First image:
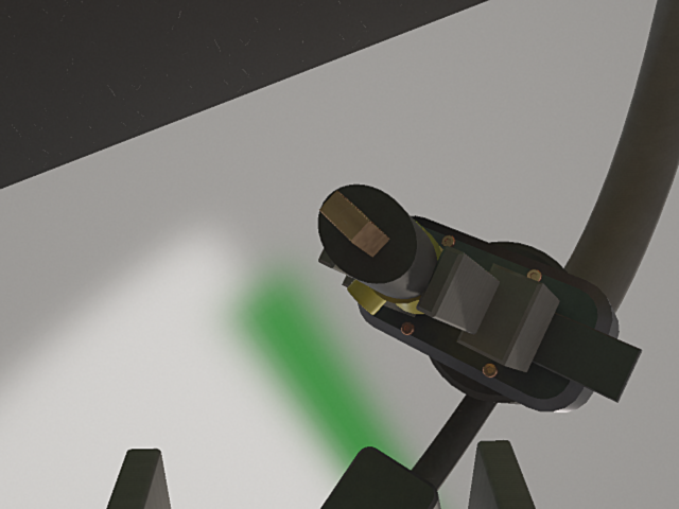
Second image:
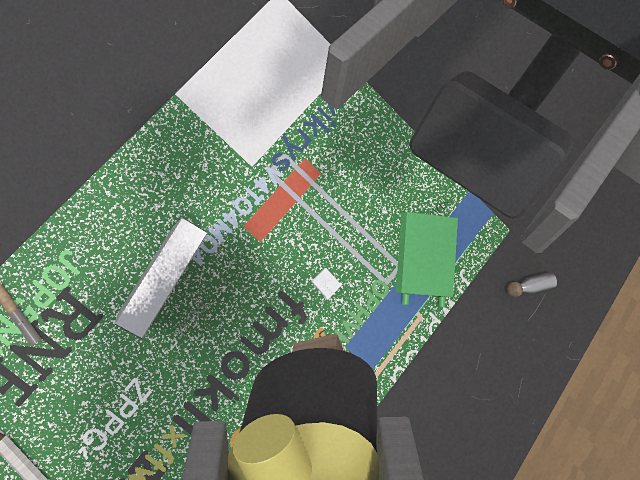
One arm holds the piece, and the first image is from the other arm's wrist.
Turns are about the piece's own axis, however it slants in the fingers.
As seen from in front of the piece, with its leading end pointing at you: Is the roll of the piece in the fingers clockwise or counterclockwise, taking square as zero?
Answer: clockwise
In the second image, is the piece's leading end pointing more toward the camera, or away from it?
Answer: away
